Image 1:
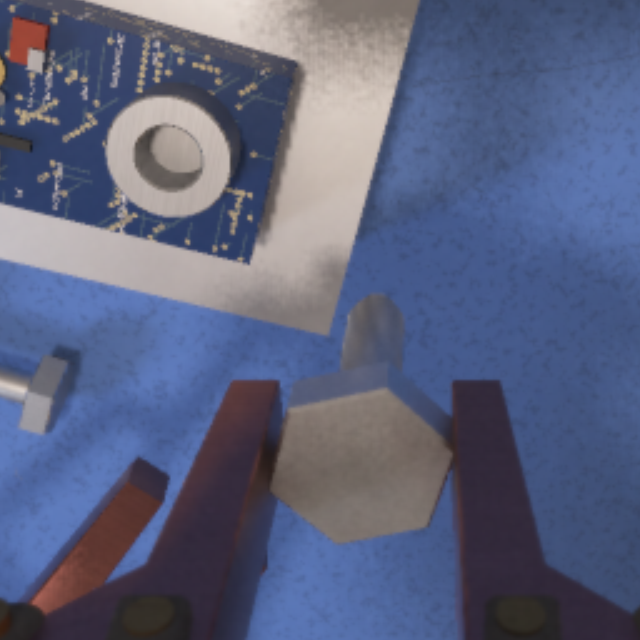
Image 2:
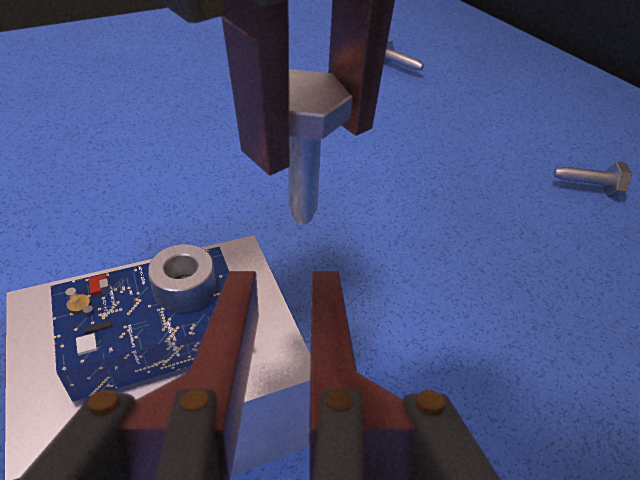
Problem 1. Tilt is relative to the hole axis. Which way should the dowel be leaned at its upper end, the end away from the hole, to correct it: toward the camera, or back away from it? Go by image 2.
Back away from it
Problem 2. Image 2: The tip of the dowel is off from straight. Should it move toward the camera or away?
toward
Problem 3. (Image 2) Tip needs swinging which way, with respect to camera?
Toward the camera.
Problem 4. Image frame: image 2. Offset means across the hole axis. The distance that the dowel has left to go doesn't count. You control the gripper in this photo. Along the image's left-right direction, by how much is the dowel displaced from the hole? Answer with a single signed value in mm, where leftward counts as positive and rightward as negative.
-42.5 mm
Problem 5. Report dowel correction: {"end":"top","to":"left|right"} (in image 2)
{"end":"top","to":"right"}
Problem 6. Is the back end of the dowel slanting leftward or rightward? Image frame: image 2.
It slants leftward.
